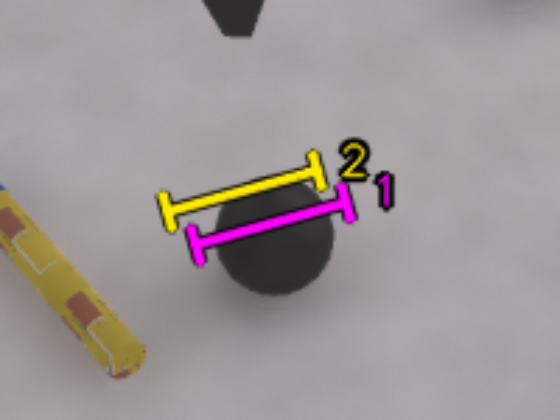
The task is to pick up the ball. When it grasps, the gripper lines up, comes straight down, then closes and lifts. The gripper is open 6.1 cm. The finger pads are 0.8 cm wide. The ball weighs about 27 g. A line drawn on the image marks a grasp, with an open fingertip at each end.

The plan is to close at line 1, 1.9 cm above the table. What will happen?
It's held firmly, and lifts cleanly.
